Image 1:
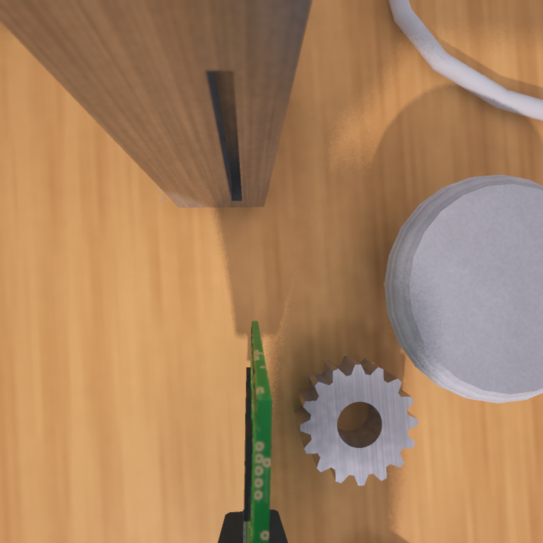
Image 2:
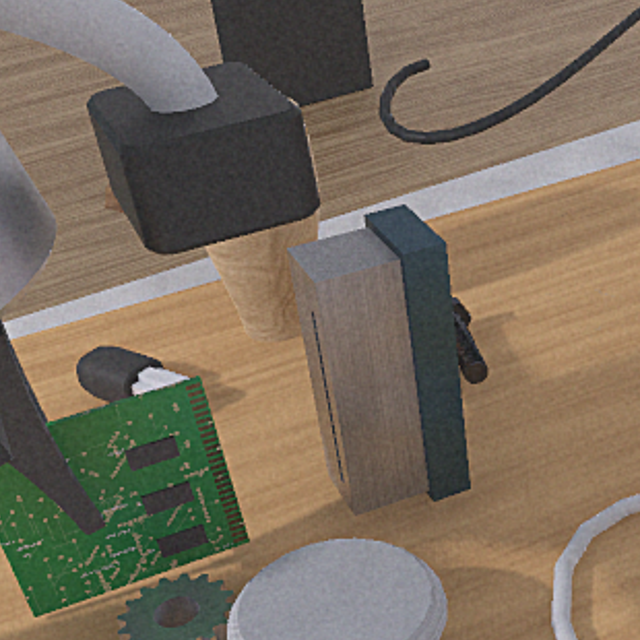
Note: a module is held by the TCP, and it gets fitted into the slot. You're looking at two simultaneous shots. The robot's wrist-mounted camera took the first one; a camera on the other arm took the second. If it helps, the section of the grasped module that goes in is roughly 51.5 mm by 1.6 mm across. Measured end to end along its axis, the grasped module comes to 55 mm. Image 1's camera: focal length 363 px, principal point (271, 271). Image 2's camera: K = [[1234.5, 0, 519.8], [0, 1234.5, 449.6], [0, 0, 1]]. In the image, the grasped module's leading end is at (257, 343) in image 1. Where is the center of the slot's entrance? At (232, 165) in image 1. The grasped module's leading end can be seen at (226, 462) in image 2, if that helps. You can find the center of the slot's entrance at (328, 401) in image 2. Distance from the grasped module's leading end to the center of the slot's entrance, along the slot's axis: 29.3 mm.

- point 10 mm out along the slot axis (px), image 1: (233, 228)
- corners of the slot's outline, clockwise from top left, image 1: (205, 70), (233, 70), (242, 200), (231, 200)
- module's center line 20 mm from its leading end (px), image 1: (254, 457)
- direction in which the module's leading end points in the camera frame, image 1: [0.02, -1.00, -0.02]
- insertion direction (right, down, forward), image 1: [-0.02, -1.00, 0.02]
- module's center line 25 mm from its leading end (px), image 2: (126, 495)
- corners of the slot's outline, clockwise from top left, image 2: (311, 309), (314, 314), (344, 484), (341, 479)
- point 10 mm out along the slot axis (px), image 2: (291, 412)
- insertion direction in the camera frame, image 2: [0.89, -0.31, 0.34]
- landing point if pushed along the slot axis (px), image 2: (336, 427)
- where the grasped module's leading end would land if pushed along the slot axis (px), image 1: (254, 176)

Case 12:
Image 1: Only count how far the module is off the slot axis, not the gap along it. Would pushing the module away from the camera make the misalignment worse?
Yes

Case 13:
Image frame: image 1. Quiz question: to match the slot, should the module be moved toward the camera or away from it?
Toward it

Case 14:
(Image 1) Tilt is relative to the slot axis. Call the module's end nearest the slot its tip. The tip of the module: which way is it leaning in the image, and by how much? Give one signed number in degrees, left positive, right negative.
-2°

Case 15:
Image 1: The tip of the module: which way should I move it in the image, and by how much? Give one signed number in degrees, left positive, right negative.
2°

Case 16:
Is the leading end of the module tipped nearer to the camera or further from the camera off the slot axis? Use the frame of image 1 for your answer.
nearer

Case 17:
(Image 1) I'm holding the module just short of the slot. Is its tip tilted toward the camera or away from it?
Toward the camera.

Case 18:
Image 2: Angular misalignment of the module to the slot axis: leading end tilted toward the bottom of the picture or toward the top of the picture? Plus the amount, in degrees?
1° up
